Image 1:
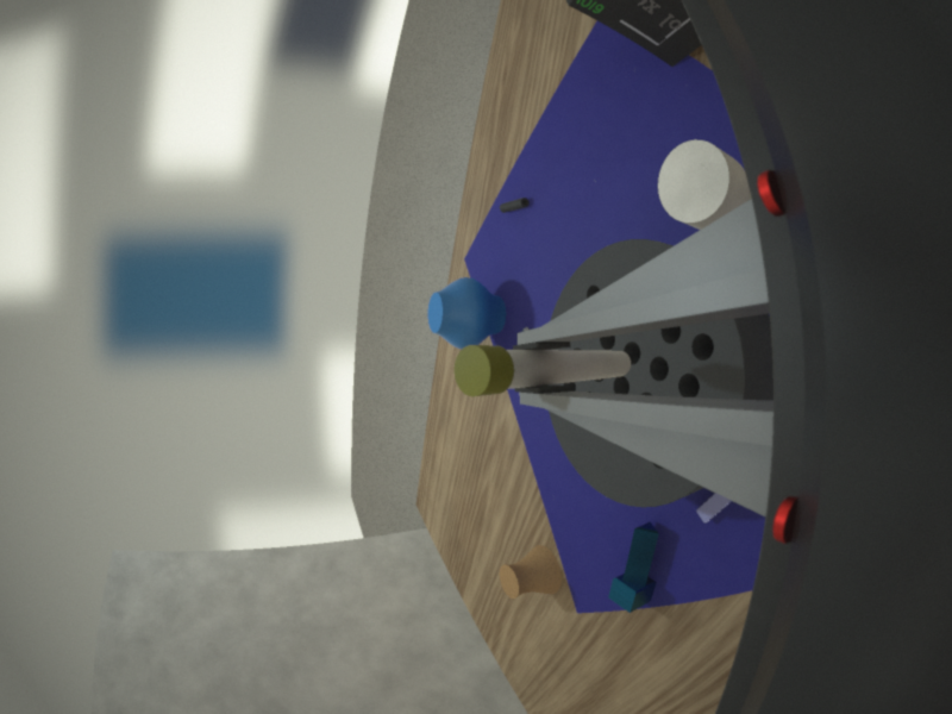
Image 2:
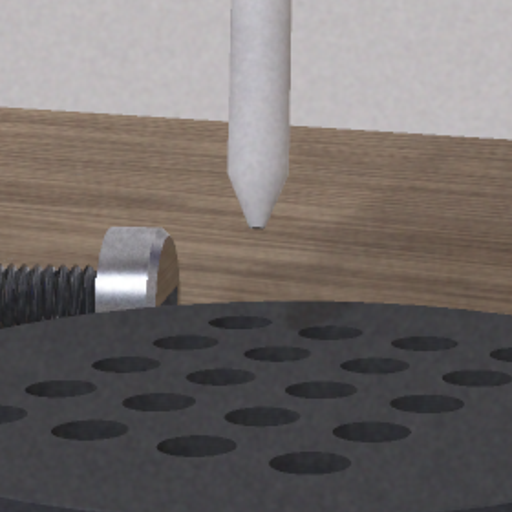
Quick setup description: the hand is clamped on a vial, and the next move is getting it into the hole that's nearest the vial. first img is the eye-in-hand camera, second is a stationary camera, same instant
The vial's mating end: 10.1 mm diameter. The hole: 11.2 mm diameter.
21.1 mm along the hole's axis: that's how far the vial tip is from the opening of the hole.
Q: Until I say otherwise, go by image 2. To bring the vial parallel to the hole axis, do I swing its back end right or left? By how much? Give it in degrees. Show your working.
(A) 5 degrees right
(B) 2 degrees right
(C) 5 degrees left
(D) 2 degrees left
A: Leading end at (257, 228)
30 mm back along its center line: (260, 49)
If it were straight, that would be at (255, 45)
The difference has a component of 5.1 px right
At about 6.1 px/mm, that's 5.1 / 6.1 = 0.8 mm
Its back end leans asin(0.8 / 30) = 2° that way, so its leading end points left
=> D
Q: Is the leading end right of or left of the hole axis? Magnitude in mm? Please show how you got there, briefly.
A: Leading end at (257, 228), hole at (278, 353)
Gap along the axis ≈ 21.1 mm
Pushed straight in, it lands at (258, 354)
Its miss has a component of 19.4 px left
Scale that way ≈ 6.06 px/mm
Offset = 19.4 / 6.06 = 3.2 mm
=> 3.2 mm left
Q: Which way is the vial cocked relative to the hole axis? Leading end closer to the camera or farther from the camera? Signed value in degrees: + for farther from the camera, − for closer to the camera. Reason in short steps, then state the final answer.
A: If it were straight, the vial would be seen about 80° from end-on
It's seen about 98° from end-on
Its back end leans 98 - 80 = 18° farther from the camera, so its leading end points closer to the camera
=> -18
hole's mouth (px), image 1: (658, 368)
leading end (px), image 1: (628, 363)
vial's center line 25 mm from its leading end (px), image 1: (601, 364)
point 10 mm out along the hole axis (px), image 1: (645, 369)
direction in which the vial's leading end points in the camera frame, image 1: [0.71, -0.01, 0.71]
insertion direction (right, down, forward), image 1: [0.89, -0.02, 0.45]
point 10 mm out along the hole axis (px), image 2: (277, 294)
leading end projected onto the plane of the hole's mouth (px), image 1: (658, 361)
